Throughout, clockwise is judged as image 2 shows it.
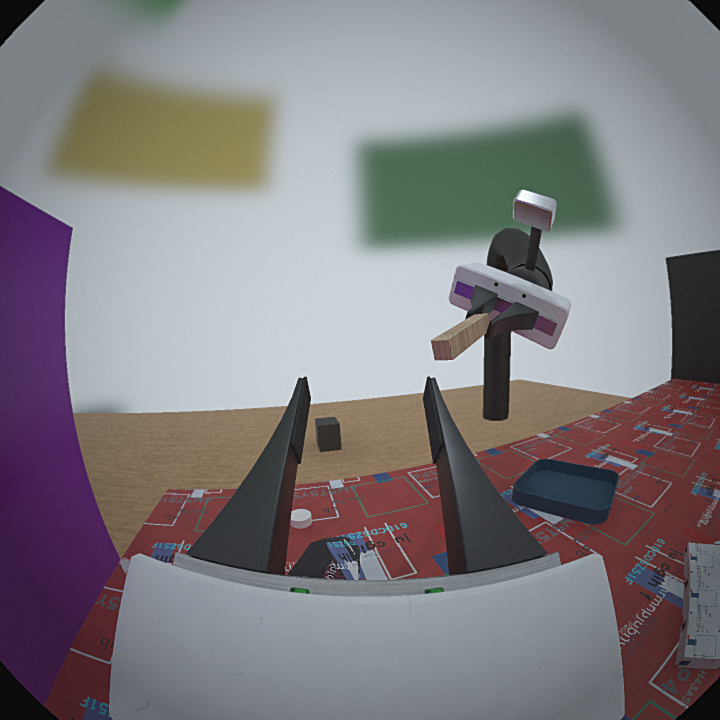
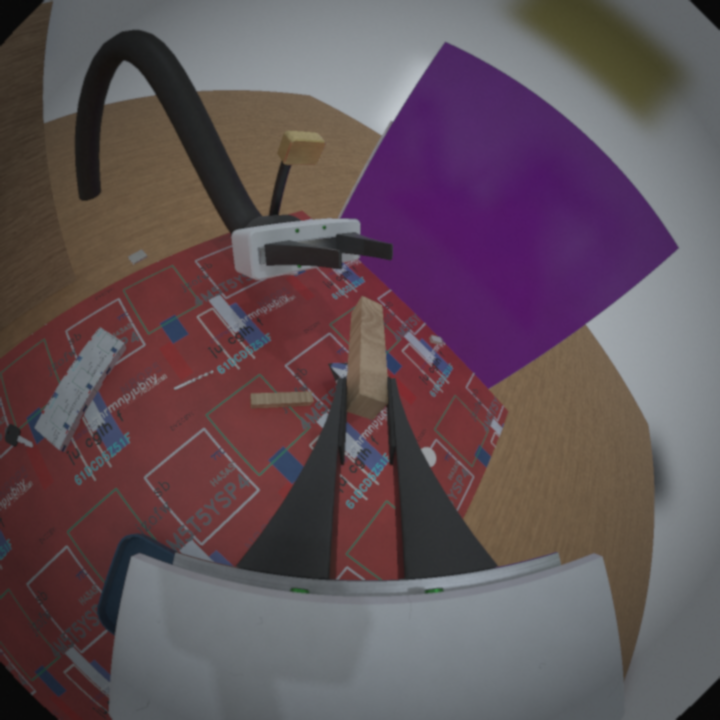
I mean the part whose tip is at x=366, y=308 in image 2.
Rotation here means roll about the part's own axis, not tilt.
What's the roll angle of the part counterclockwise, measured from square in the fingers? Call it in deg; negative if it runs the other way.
-28
